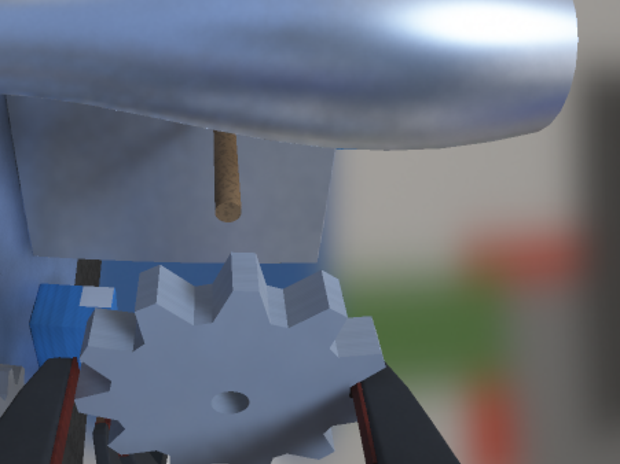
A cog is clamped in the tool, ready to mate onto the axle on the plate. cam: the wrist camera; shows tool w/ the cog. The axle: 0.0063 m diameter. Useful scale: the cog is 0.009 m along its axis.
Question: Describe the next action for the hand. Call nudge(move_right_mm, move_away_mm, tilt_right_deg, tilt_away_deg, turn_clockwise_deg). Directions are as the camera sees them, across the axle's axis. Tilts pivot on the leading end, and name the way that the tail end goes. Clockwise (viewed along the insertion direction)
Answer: nudge(0.9, 2.5, 0, 4, 0)
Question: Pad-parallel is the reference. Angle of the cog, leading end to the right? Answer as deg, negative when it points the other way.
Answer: 0.0
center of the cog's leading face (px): [229, 364]
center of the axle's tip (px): [228, 212]
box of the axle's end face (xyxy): [215, 202, 241, 222]
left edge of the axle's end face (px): [215, 213]
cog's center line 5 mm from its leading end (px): [229, 385]
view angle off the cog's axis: 49.2 degrees
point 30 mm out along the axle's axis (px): [232, 306]
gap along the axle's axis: 47 mm
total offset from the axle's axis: 3 mm
